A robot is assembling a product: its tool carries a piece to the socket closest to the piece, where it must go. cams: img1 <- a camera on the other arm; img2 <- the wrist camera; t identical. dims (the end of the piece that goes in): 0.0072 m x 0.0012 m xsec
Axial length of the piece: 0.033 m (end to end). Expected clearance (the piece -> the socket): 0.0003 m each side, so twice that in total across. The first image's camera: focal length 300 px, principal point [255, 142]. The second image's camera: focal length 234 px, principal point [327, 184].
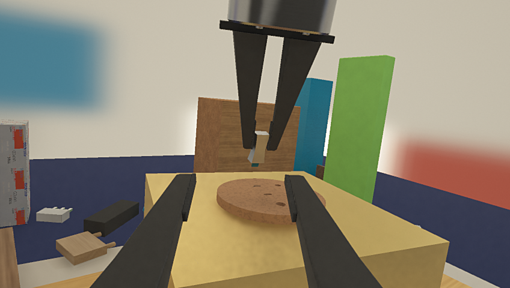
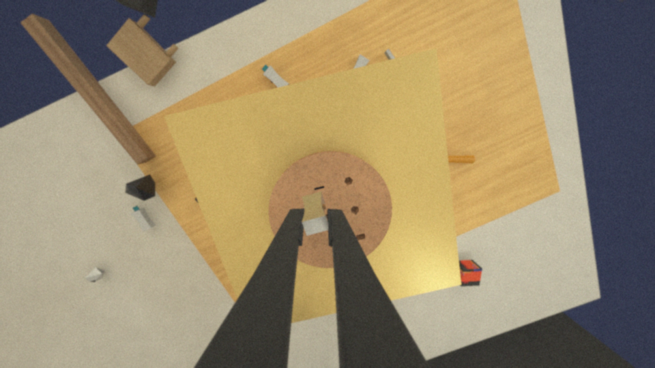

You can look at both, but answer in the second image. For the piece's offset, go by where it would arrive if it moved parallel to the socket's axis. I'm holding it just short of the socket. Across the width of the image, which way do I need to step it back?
To the right.

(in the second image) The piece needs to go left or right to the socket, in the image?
Right

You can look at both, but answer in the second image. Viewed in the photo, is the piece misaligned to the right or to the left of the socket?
Left

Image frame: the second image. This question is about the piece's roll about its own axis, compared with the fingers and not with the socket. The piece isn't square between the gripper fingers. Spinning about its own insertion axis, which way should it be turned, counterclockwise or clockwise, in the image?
clockwise

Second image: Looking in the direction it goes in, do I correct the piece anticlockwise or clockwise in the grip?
clockwise

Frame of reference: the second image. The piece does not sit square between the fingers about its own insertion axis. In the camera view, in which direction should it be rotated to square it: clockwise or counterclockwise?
Clockwise

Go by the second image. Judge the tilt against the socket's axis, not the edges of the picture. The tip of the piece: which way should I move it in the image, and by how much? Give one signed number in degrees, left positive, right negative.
-4°

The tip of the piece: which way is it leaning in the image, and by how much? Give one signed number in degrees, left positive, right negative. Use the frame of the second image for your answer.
4°

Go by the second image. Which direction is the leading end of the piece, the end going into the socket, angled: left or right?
left

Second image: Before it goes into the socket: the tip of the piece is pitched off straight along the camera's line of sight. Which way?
Toward the lens

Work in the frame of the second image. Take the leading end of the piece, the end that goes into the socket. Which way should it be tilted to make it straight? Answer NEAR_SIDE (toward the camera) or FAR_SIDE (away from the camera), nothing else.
FAR_SIDE

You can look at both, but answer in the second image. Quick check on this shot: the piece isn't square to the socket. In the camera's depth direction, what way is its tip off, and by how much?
Toward the camera, 11°
